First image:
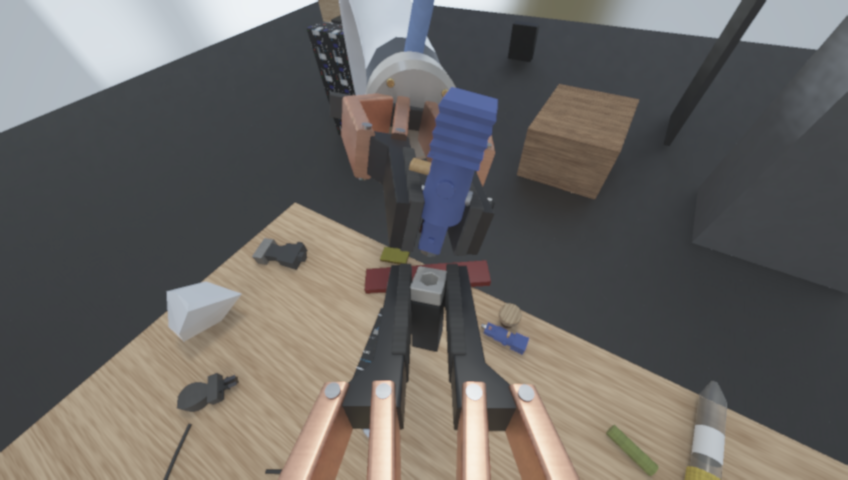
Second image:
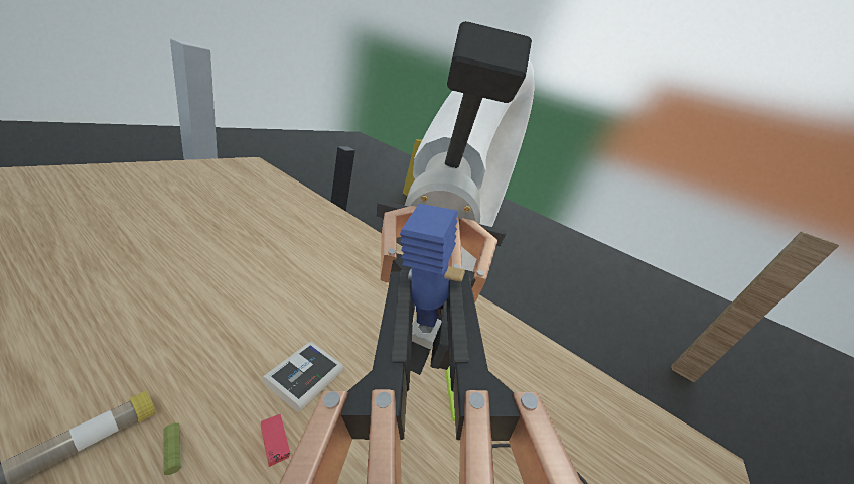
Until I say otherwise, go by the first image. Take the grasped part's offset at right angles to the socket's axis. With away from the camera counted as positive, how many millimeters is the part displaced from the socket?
3.6 mm
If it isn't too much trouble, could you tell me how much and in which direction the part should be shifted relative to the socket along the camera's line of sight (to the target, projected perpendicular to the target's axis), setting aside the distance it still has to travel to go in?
3.6 mm toward the camera
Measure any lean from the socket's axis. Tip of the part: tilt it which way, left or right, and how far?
10.9° to the right
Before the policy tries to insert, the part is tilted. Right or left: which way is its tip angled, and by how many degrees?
Left, 10.9 degrees
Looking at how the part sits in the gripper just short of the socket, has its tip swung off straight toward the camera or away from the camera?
Its tip has swung 2.7° away from the camera.
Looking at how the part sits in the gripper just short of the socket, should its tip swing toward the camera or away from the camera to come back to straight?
Its tip should swing 2.7° toward the camera.
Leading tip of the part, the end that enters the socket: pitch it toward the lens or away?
Toward the lens
